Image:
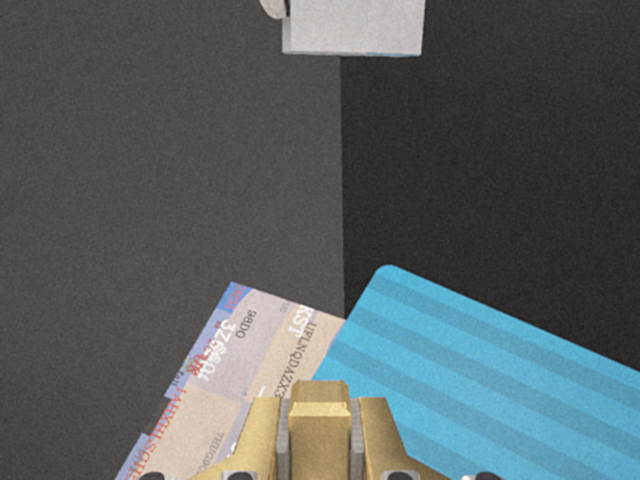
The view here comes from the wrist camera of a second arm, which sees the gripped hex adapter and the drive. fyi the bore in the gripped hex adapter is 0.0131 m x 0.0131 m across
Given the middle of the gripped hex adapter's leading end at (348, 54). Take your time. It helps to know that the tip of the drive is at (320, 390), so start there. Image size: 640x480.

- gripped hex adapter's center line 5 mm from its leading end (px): (349, 26)
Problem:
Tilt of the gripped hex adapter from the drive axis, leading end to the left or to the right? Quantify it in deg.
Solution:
1° left
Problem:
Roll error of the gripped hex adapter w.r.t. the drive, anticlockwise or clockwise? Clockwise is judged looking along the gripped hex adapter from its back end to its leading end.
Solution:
anticlockwise
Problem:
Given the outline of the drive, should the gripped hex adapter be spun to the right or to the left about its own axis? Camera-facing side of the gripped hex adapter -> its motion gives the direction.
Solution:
left
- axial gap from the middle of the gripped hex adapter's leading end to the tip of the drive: 68 mm
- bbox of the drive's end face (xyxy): [294, 378, 345, 404]
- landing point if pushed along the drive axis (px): (344, 377)
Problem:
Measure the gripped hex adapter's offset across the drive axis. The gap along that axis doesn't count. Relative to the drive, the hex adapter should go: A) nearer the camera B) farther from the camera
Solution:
A
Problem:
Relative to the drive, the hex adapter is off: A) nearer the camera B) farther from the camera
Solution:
B
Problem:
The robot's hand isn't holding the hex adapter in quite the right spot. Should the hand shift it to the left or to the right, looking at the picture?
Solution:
It should shift it to the left.
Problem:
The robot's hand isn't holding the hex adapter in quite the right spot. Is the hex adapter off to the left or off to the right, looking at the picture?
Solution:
It's off to the right.
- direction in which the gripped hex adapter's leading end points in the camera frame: [-0.02, 0.95, 0.32]
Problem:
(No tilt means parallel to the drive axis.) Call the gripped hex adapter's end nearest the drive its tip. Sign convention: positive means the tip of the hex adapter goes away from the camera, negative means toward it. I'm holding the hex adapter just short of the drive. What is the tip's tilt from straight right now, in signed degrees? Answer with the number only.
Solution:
5
